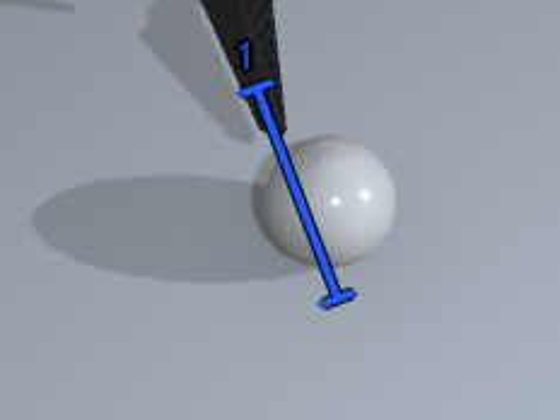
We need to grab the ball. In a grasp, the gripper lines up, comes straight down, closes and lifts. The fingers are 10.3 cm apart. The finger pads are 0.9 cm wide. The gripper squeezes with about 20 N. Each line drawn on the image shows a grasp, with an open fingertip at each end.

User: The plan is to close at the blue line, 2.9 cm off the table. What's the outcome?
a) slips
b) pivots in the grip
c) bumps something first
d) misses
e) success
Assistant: e
